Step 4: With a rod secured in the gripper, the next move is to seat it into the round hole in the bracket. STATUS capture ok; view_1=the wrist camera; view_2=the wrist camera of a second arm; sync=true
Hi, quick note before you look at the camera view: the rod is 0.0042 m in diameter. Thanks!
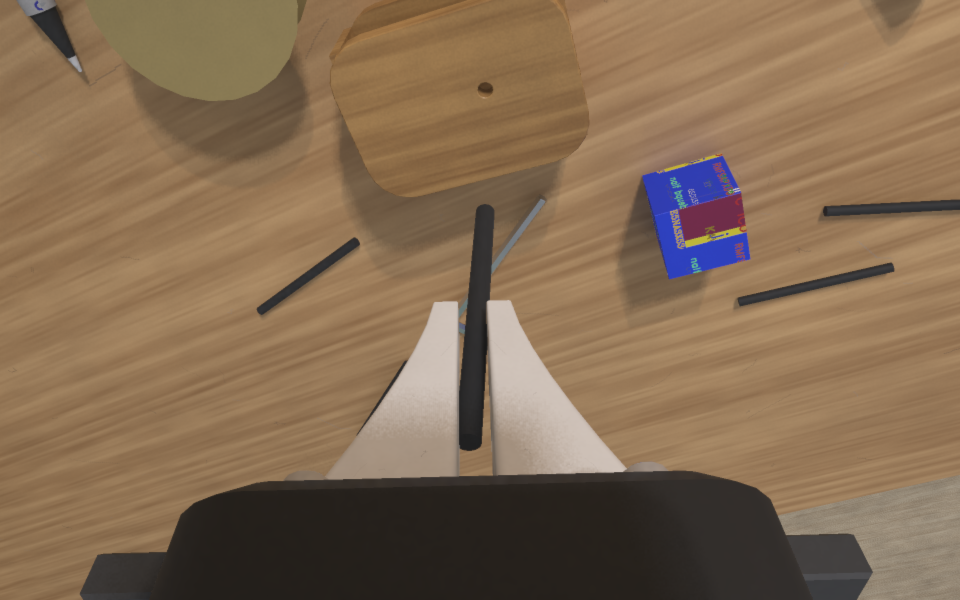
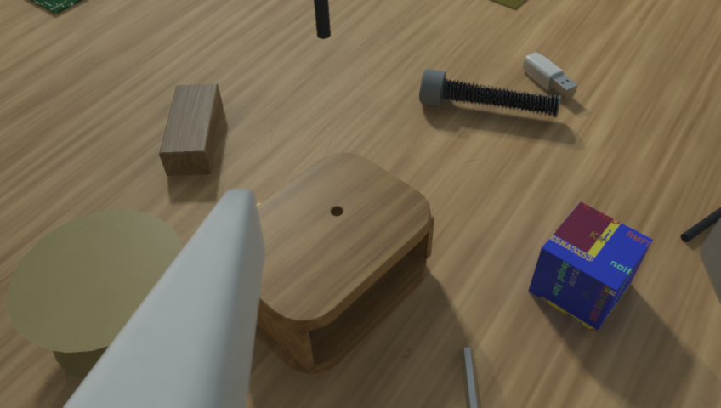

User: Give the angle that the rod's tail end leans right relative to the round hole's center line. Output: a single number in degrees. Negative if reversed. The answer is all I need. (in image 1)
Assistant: -1
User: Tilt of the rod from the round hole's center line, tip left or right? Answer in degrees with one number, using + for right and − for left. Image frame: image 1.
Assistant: 1
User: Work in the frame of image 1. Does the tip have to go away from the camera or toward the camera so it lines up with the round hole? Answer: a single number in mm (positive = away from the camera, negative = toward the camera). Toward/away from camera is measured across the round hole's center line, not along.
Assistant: 3.8
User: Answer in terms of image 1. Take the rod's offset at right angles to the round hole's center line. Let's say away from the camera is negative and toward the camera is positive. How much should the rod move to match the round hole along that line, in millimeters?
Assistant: -3.8 mm
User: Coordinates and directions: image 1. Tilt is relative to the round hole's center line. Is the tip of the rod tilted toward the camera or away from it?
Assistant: toward
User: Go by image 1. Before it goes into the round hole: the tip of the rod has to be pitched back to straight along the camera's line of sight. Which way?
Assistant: Away from the lens
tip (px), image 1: (485,212)
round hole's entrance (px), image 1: (485,90)
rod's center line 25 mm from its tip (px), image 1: (479,283)
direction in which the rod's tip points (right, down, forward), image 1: [0.05, -0.65, 0.76]
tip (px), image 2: (323,34)
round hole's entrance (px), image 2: (336,211)
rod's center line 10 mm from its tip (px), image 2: (321,5)
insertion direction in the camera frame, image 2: [0.02, 0.66, 0.75]
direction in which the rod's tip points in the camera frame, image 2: [0.02, 0.64, 0.77]
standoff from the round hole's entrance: 76.6 mm
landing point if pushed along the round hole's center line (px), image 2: (337,202)
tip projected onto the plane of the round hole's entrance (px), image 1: (491,78)
